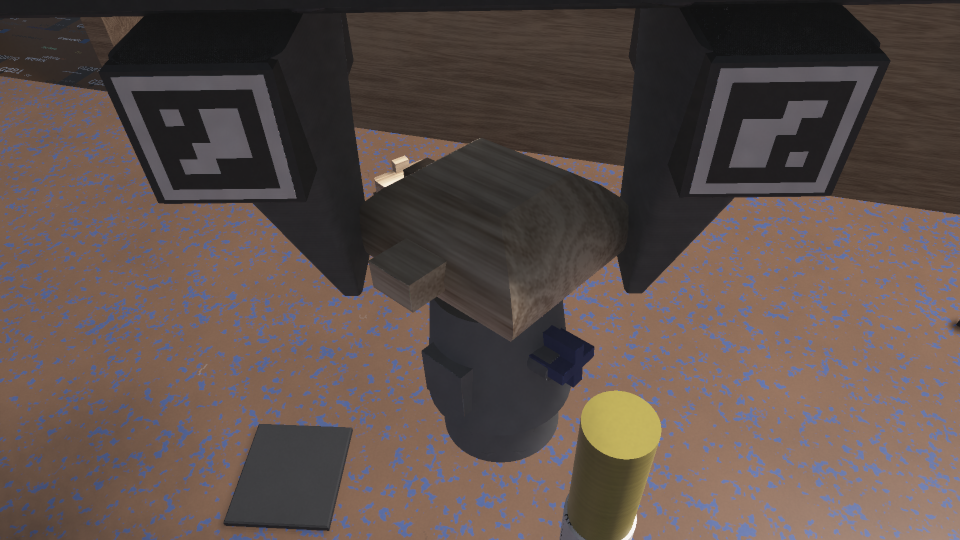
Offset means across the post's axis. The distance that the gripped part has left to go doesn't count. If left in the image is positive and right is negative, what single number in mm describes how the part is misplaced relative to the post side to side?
+24 mm
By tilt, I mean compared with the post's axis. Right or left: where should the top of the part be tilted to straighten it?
right
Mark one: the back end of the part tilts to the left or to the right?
left
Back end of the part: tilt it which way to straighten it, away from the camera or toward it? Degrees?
Toward the camera, 5°
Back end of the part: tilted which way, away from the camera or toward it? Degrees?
Away from the camera, 5°
